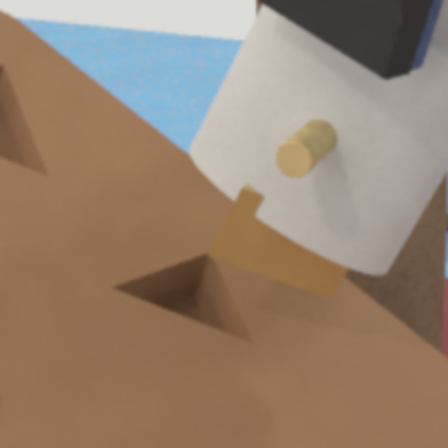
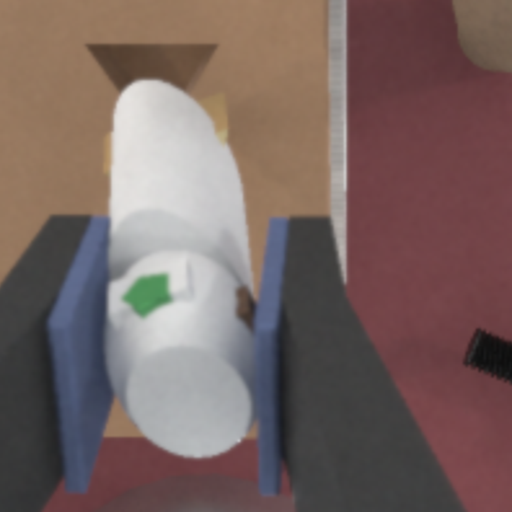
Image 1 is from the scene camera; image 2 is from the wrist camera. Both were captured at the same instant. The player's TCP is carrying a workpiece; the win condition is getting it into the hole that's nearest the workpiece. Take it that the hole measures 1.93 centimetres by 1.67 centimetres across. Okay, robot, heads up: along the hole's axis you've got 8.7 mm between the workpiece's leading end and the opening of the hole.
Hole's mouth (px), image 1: (192, 293)
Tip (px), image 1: (263, 256)
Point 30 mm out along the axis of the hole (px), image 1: (263, 97)
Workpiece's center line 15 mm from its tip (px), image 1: (315, 161)
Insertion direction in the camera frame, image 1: [-0.38, 0.71, 0.59]
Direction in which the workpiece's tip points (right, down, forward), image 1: [-0.49, 0.71, 0.50]
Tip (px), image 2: (178, 140)
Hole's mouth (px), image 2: (154, 79)
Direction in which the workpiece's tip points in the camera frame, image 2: [-0.12, -0.54, 0.83]
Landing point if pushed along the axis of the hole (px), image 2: (185, 112)
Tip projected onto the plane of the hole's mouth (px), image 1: (243, 309)
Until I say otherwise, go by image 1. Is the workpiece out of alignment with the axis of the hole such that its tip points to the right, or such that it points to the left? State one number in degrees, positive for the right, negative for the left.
-7
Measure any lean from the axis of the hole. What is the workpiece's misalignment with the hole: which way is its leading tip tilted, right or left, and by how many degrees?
Left, 7 degrees
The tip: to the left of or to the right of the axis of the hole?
Right
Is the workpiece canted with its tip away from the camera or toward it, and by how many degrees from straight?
Tip toward the camera, 5°
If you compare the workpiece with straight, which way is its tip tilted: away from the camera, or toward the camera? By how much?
Toward the camera, 5 degrees
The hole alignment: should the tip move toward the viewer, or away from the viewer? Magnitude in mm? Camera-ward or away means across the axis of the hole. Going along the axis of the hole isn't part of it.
Toward, 0.9 mm
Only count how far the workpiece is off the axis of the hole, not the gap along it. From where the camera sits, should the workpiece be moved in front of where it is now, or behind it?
in front
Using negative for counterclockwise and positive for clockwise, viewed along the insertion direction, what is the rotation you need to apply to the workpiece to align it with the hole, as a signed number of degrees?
+19°
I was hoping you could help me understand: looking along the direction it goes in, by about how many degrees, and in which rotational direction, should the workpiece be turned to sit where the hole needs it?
19° clockwise
